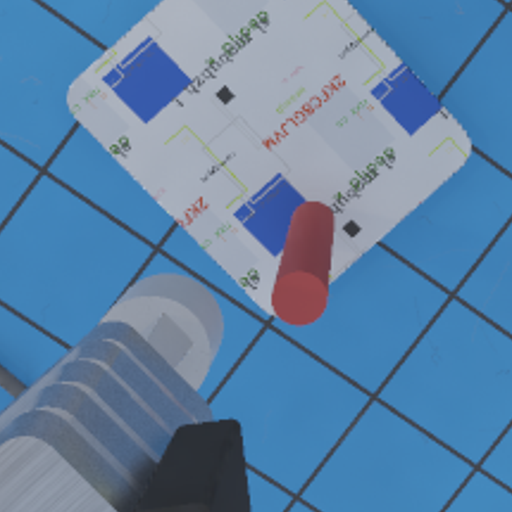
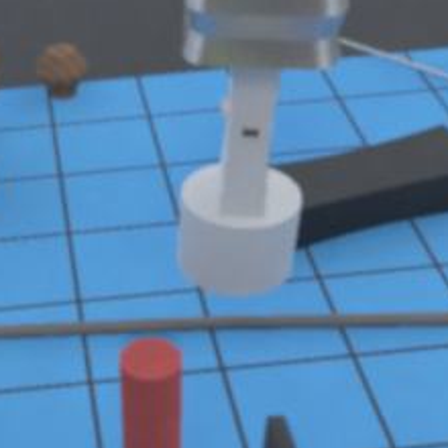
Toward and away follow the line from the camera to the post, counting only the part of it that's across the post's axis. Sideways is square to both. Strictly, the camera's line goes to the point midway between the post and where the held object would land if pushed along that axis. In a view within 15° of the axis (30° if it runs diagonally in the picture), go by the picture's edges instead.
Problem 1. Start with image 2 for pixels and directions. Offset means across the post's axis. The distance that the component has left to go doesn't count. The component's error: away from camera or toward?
Away from the camera.

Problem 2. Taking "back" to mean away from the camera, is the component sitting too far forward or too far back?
too far back

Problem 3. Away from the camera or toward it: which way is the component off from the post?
away

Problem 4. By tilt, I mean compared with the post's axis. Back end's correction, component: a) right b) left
b

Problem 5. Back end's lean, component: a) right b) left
a

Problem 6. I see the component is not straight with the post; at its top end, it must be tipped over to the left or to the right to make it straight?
It must be tipped to the left.

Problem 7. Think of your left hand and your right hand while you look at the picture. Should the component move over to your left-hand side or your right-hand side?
It should move over to the left-hand side.
